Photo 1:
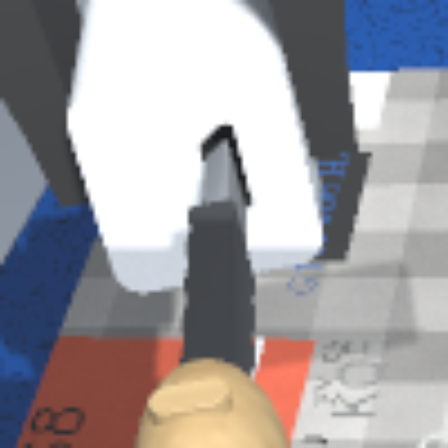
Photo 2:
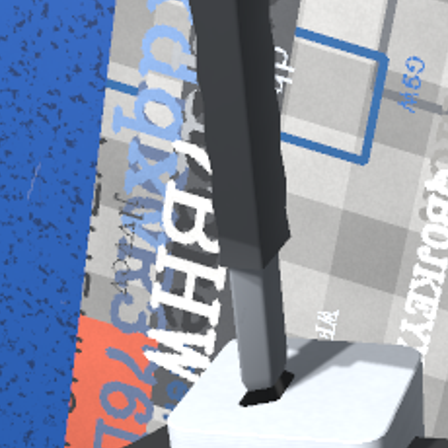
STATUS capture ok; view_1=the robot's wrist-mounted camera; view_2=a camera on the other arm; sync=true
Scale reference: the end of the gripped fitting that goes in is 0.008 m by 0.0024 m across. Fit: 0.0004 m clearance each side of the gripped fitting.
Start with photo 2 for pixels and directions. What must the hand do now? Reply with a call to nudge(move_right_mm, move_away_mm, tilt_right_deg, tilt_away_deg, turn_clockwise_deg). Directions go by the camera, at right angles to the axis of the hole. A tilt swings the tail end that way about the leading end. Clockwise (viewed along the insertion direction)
nudge(0.0, 0.0, 0, 0, 0)
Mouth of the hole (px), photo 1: (224, 168)
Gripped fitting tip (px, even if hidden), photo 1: (224, 174)
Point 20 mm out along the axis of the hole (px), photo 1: (221, 297)
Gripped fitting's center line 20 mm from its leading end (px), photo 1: (220, 303)
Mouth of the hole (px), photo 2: (269, 386)
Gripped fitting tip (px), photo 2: (268, 376)
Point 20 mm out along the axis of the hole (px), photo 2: (247, 167)
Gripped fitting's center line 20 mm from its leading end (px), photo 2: (246, 155)
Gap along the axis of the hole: 1.0 mm
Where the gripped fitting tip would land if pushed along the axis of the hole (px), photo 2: (269, 386)
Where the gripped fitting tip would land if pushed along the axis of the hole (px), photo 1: (224, 168)
